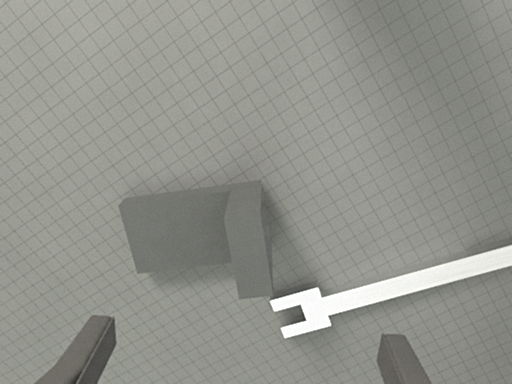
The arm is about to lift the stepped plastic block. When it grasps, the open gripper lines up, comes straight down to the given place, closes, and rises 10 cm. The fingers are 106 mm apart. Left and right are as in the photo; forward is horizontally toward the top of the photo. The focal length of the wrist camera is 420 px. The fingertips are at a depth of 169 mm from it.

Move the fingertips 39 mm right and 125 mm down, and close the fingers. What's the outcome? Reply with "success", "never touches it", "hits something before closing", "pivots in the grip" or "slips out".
hits something before closing
